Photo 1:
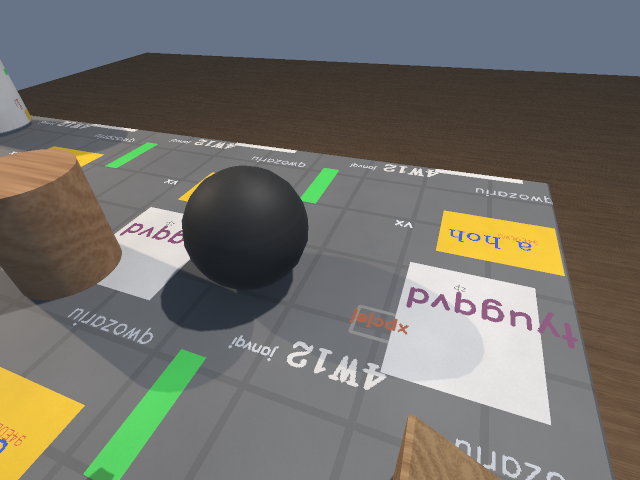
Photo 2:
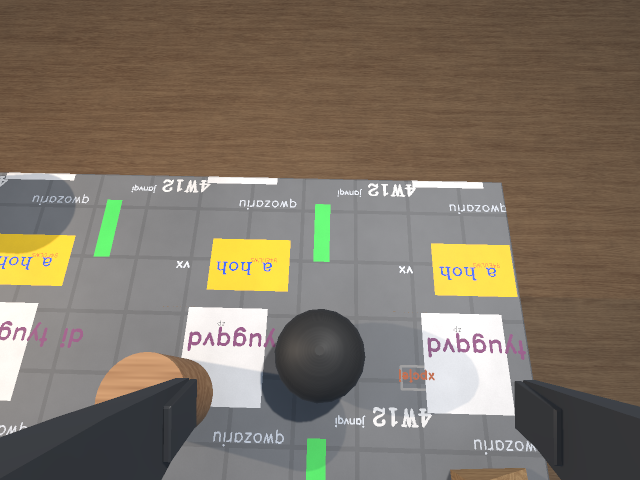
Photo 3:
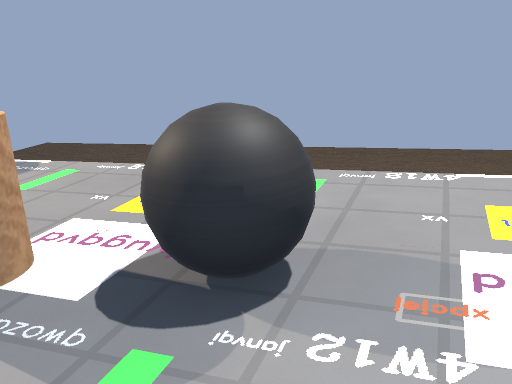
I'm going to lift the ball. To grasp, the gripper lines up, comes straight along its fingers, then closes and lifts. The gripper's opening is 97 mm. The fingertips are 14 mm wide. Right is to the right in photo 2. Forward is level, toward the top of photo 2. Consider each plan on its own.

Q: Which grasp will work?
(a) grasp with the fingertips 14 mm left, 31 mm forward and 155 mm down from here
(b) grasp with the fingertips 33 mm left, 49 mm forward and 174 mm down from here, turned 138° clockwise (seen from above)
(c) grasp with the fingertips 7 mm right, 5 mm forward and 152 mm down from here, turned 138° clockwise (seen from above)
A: (a)
